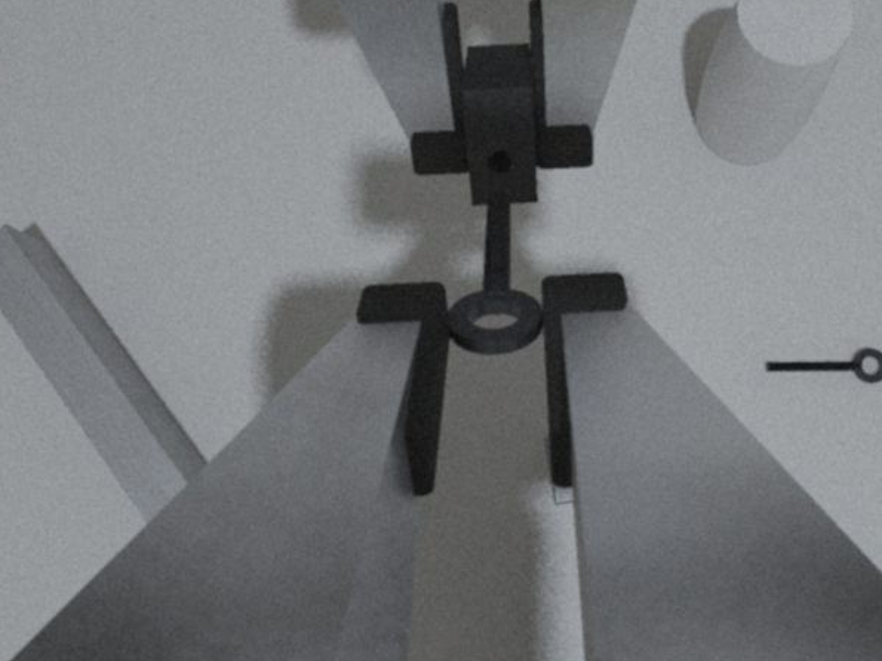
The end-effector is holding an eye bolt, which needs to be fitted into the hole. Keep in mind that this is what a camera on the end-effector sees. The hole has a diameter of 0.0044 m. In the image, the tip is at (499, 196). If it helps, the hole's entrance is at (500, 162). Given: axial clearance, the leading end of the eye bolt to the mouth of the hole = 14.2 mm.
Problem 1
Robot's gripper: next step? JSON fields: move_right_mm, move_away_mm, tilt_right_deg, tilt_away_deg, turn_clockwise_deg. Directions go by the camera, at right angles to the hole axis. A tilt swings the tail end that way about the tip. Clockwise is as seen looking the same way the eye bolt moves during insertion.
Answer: {"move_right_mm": 0.0, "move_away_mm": 0.0, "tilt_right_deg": 0, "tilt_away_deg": 0, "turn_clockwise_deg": 0}
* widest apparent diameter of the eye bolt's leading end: 23 px
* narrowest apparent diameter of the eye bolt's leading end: 21 px
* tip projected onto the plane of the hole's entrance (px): (500, 162)
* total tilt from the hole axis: 0 degrees
